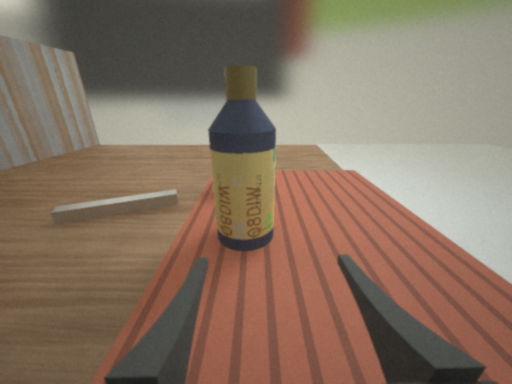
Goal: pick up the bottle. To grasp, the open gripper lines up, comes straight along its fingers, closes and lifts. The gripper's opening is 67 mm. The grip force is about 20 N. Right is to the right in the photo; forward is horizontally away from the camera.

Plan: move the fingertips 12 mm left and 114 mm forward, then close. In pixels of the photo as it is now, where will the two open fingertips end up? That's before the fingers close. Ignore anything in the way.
(219, 182) and (286, 181)

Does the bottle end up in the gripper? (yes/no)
no
